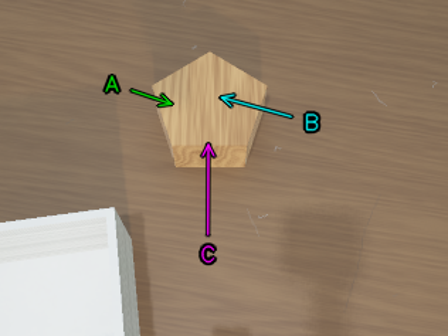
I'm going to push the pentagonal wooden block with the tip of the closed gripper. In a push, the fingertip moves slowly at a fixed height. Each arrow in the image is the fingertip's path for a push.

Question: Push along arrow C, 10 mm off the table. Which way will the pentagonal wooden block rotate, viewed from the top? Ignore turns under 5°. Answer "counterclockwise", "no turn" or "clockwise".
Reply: no turn
